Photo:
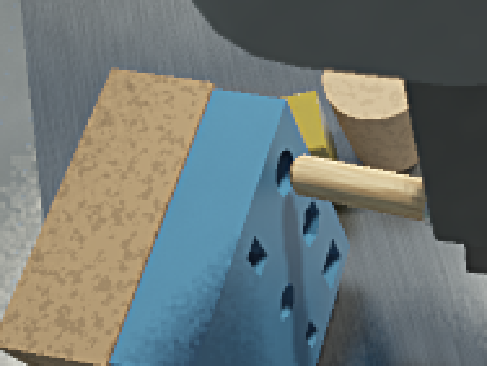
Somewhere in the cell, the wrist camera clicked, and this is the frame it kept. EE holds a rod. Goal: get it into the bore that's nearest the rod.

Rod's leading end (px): (295, 174)
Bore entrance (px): (285, 172)
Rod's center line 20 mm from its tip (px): (368, 189)
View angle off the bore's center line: 68°
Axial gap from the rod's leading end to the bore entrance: 2.6 mm
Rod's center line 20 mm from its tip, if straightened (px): (371, 185)
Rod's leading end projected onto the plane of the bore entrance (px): (285, 172)
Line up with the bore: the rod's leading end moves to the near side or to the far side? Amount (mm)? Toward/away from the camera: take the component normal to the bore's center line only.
0.4 mm to the near side
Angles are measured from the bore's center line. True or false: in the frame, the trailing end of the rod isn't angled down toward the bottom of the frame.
False
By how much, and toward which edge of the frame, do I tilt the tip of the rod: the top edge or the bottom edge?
3° toward the bottom edge
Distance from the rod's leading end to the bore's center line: 0.4 mm
